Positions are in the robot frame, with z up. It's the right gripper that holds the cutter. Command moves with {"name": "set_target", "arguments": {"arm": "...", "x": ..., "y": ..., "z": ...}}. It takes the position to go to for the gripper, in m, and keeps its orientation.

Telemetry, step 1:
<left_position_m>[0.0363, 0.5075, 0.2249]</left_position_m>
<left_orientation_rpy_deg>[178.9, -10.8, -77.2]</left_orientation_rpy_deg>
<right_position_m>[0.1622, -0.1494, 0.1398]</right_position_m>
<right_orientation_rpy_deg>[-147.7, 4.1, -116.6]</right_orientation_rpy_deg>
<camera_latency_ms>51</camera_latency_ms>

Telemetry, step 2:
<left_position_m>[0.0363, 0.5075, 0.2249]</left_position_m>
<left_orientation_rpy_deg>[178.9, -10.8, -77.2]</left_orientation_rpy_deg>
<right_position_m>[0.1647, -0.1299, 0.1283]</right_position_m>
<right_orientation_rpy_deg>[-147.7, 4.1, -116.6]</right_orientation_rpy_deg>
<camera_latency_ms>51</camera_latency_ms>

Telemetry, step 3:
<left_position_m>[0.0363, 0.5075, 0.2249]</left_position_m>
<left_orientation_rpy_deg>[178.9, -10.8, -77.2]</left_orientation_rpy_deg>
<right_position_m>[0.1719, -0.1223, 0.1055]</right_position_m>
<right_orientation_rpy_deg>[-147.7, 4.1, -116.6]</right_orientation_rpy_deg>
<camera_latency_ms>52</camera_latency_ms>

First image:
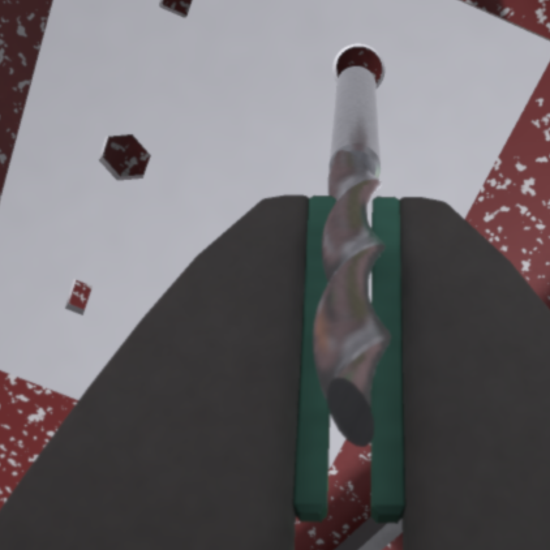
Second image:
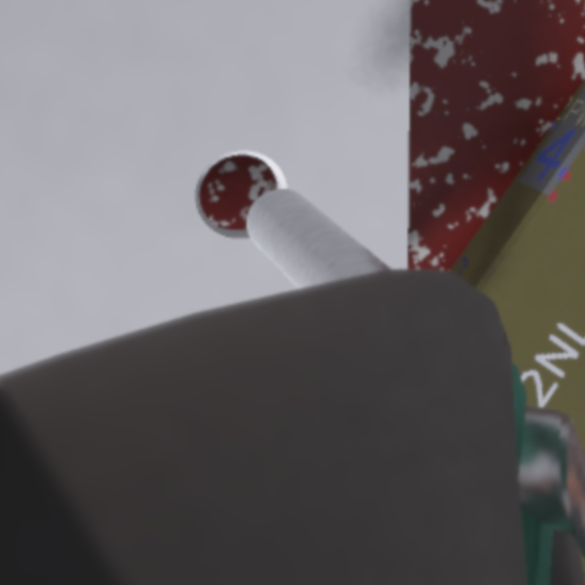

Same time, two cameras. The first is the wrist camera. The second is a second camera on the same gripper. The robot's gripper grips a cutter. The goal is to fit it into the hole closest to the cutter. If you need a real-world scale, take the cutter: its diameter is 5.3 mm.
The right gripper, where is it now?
[0.1719, -0.1223, 0.1055]
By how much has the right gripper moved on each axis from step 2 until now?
[0.0072, 0.0076, -0.0228]
